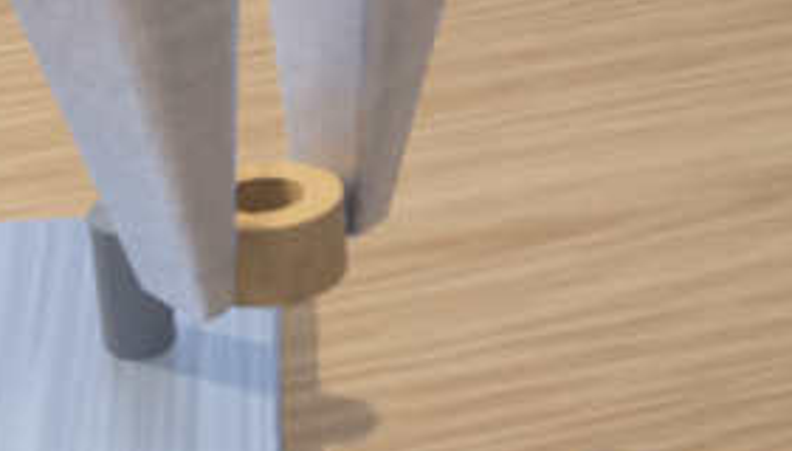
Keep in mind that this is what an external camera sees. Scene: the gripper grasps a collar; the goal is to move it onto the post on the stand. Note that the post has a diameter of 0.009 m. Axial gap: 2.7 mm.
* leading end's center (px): (267, 272)
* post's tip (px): (125, 213)
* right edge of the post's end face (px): (164, 209)
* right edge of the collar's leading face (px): (347, 264)
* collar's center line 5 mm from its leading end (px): (263, 230)
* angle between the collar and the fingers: 8 degrees
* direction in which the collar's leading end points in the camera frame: [0.08, 0.91, 0.40]
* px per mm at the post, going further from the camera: 4.6
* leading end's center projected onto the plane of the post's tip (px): (269, 293)
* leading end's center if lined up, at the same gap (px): (123, 193)
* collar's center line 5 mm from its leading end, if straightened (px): (264, 234)
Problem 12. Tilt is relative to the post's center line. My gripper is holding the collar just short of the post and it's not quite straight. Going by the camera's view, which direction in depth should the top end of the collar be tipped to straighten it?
Toward the camera
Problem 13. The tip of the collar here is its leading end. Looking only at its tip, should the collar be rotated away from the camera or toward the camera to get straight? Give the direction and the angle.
Away from the camera, 8°
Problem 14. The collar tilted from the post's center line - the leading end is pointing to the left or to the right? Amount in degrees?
1 degree right
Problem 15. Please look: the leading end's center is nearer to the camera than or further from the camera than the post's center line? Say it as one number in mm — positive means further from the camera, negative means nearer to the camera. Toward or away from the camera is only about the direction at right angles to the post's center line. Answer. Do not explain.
-19
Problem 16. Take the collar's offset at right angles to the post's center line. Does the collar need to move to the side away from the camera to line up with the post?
Yes
